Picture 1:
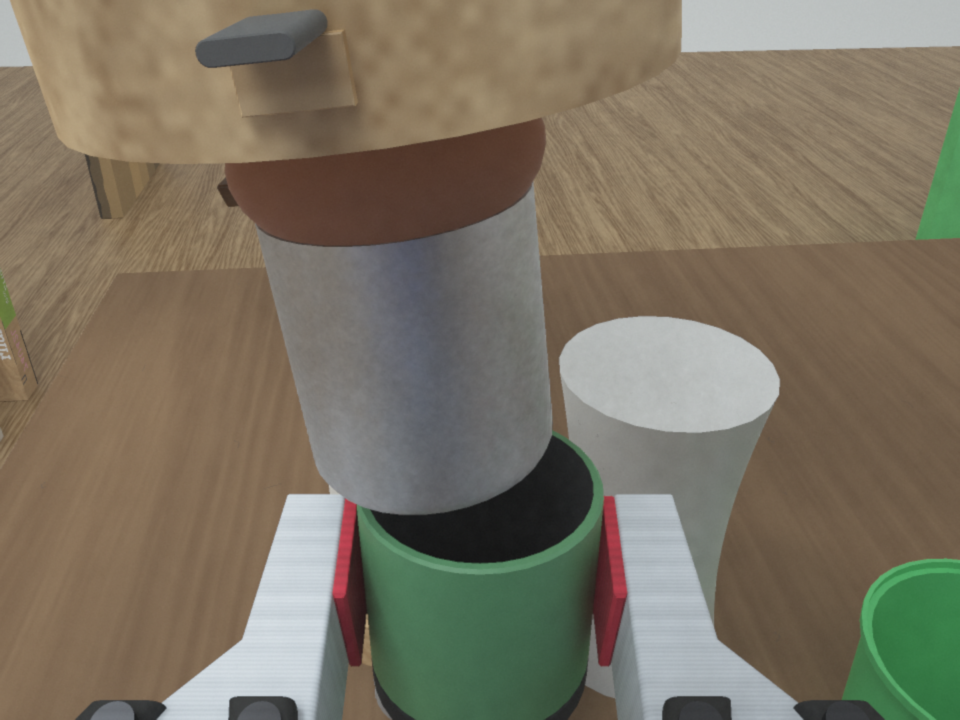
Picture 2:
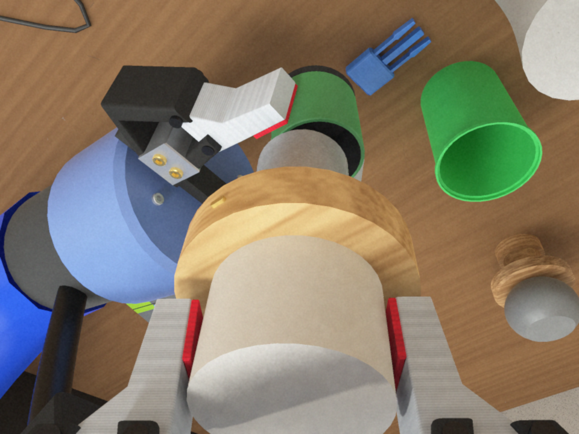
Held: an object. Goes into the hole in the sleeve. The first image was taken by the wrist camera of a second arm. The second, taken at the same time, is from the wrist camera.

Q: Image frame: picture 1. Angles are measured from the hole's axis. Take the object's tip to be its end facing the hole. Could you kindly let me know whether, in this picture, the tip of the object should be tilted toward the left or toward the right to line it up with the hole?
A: The tip should be tilted toward the left.
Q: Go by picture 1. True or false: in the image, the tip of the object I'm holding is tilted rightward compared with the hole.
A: True
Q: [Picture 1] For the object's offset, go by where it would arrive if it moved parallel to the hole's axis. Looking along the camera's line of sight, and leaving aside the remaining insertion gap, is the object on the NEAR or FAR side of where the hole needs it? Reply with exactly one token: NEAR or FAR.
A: NEAR
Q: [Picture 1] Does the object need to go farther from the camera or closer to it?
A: Farther from the camera, by 2 mm.
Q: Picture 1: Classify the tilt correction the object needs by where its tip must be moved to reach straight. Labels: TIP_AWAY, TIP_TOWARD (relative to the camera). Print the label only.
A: TIP_AWAY
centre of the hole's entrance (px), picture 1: (479, 482)
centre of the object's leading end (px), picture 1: (434, 441)
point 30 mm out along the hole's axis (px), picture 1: (479, 270)
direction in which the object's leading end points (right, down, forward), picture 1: [0.11, 0.87, 0.49]
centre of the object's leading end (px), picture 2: (302, 166)
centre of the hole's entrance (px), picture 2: (317, 157)
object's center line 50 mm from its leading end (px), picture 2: (297, 279)
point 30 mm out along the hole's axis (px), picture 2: (321, 220)
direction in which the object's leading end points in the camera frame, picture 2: [0.05, -0.63, 0.77]
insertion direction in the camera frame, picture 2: [0.00, -0.71, 0.71]
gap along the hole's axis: 8 mm
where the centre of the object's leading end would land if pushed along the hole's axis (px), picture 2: (302, 151)
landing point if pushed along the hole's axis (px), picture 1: (436, 494)
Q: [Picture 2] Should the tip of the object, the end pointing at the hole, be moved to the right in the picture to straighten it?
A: No
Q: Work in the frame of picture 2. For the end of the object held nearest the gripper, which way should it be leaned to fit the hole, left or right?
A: right
